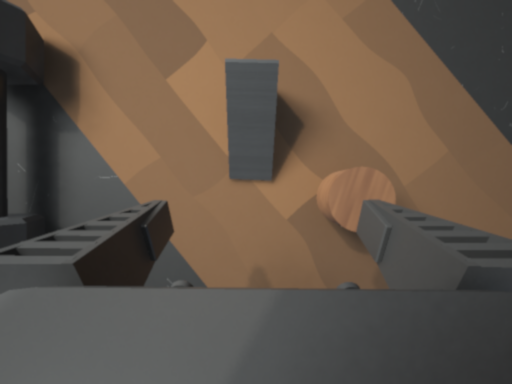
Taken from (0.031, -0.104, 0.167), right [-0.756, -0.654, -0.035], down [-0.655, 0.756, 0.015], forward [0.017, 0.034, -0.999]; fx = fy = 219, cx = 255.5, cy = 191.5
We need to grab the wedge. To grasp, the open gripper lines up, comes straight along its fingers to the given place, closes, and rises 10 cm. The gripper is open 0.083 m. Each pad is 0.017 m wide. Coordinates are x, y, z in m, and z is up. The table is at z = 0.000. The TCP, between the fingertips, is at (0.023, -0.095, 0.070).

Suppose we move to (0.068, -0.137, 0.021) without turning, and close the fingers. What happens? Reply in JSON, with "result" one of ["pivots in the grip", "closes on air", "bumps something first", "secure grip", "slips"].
{"result": "secure grip"}

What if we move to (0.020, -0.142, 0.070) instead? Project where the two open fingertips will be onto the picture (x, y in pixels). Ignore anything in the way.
(245, 141) and (438, 138)

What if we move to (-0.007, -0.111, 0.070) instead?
(244, 233) and (436, 234)

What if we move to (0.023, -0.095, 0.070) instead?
(170, 217) and (358, 217)

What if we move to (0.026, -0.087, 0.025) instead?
(190, 213) and (317, 213)

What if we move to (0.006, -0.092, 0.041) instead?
(212, 233) and (356, 233)

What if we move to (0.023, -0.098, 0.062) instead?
(182, 209) and (355, 209)

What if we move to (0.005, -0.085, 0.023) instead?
(212, 236) and (337, 236)
